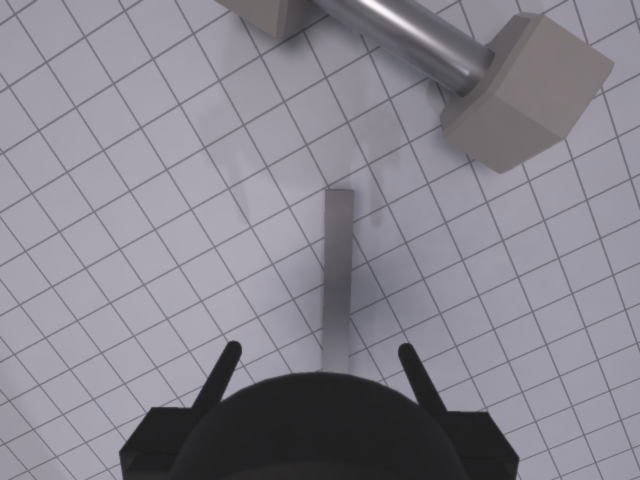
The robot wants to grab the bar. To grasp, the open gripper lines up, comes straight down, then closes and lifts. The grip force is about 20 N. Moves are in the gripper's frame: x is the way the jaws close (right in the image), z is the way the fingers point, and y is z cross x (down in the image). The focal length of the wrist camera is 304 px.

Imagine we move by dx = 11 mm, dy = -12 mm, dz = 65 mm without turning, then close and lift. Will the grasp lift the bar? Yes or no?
Yes
